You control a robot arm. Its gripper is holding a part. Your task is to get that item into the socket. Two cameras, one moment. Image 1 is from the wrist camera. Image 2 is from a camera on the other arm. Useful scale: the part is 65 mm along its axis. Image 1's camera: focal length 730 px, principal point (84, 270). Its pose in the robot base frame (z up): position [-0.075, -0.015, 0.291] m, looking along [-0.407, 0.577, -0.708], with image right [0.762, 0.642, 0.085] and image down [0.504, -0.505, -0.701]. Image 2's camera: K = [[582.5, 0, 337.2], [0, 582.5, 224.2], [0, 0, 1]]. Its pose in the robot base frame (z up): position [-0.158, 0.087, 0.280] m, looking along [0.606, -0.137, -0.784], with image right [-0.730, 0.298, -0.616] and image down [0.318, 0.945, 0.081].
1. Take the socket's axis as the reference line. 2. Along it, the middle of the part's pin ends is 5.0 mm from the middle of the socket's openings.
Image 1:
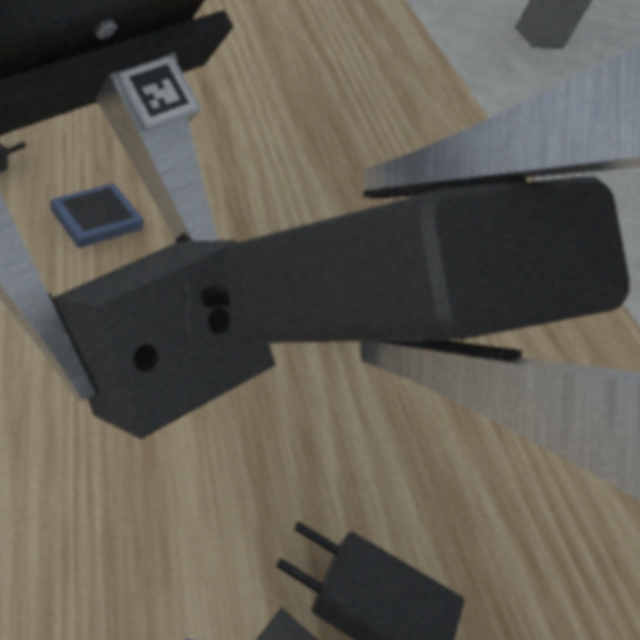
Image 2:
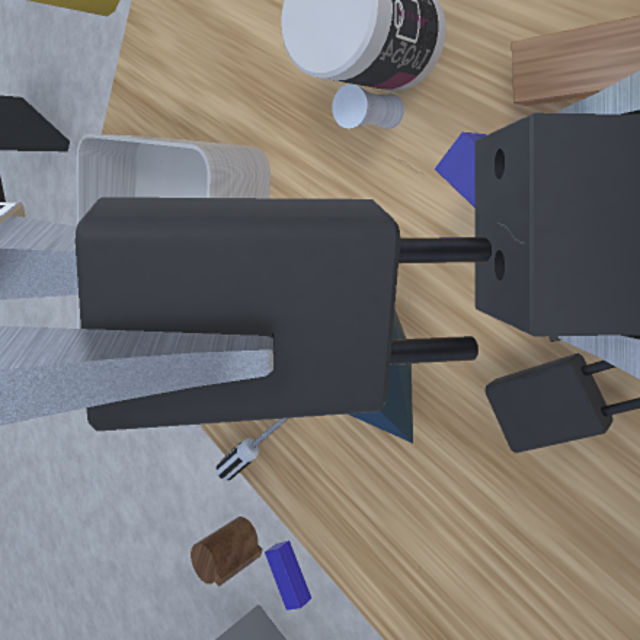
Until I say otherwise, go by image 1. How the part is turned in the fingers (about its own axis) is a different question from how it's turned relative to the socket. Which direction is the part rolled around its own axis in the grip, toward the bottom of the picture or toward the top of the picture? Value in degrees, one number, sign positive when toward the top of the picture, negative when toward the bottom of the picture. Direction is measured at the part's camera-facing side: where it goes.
-7
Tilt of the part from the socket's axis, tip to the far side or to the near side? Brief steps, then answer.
Tip at (248, 292)
50 mm back along its center line: (440, 265)
If it were straight, that would be at (453, 308)
The difference has a component of 16.2 px to the near side
At about 4.98 px/mm, that's 16.2 / 4.98 = 3.3 mm
Its rear end leans asin(3.3 / 50) = 4° that way, so its tip points to the far side
Answer: Far side
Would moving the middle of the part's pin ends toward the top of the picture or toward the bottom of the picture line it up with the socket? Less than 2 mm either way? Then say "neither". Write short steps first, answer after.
Tip at (248, 292), socket at (183, 339)
Gap along the axis ≈ 5.0 mm
Pushed straight in, it lands at (234, 290)
Its miss has a component of 54.8 px toward the top of the picture
Scale that way ≈ 4.72 px/mm
Offset = 54.8 / 4.72 = 11.6 mm
Answer: Down
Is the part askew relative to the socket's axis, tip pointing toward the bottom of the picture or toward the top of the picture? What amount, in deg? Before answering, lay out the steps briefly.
Tip at (248, 292)
50 mm back along its center line: (440, 265)
If it were straight, that would be at (453, 308)
The difference has a component of 39.9 px toward the top of the picture
At about 6.85 px/mm, that's 39.9 / 6.85 = 5.8 mm
Its rear end leans asin(5.8 / 50) = 7° that way, so its tip points toward the bottom of the picture
Answer: Down, 7°
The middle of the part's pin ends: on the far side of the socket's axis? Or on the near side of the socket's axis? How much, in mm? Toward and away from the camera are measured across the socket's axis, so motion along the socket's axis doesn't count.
Far side, 11.1 mm
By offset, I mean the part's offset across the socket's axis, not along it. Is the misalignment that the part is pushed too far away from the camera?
Yes
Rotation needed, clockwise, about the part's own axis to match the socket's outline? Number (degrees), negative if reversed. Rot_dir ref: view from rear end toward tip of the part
-16
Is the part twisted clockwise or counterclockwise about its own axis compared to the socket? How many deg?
Clockwise, 16°
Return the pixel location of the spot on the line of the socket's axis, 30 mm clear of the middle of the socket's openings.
(274, 357)
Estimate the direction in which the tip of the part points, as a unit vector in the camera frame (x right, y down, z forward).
[-0.35, 0.10, 0.93]
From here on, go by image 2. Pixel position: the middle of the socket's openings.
(499, 214)
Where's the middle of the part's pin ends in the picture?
(481, 300)
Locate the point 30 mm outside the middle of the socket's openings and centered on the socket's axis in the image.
(340, 214)
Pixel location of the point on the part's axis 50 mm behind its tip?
(193, 308)
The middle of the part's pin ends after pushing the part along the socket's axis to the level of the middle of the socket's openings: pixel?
(508, 299)
